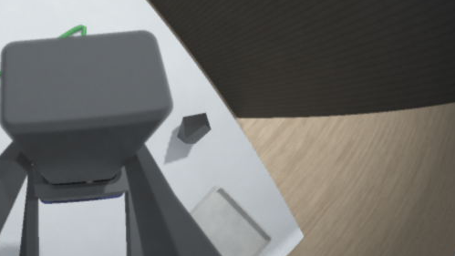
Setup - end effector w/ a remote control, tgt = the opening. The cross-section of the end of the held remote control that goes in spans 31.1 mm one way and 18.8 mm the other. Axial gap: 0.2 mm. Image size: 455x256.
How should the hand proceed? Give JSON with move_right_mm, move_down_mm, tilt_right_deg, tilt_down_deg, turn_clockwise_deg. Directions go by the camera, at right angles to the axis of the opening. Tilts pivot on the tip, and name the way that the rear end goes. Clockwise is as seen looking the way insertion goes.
{"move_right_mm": 0.5, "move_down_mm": -0.3, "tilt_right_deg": 0, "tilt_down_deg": 0, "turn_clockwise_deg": 0}

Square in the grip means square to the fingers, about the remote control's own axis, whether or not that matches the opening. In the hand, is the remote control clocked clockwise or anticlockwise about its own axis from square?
Anticlockwise
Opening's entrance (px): x=81, y=162
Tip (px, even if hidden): x=79, y=162
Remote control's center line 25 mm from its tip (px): x=80, y=152
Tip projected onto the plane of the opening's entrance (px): x=79, y=162
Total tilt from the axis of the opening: 0°
